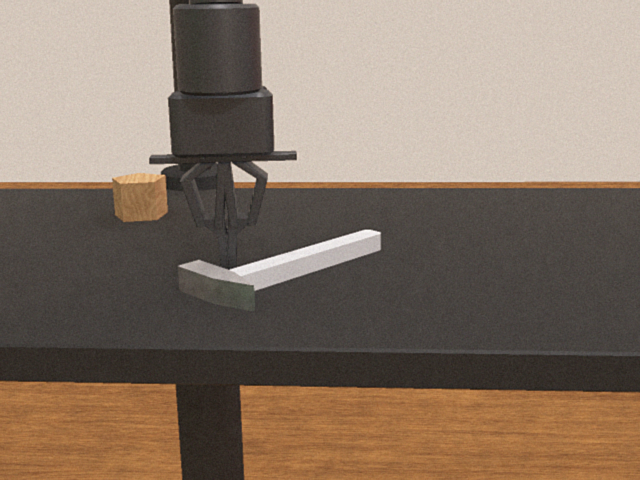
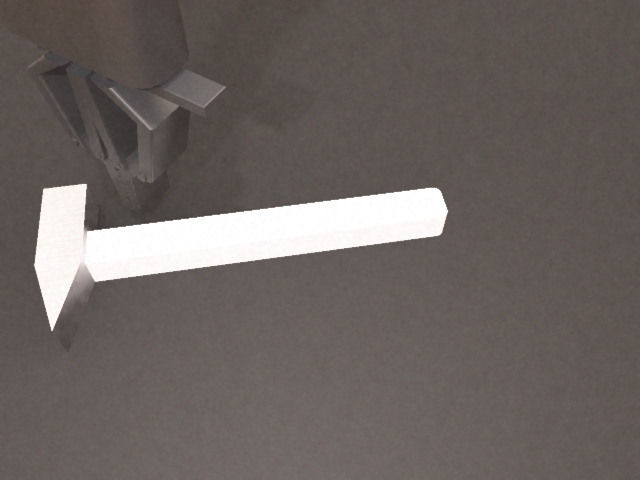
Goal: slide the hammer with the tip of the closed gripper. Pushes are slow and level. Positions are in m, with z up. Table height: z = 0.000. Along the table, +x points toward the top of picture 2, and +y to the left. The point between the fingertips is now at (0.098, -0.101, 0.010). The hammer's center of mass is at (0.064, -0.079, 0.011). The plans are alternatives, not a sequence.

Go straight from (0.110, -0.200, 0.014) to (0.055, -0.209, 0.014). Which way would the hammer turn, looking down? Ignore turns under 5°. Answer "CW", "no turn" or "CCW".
CW

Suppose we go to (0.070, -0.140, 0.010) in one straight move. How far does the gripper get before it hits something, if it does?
About 0.015 m

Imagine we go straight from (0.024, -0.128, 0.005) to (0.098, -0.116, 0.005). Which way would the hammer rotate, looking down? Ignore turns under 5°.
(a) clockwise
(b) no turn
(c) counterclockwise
c
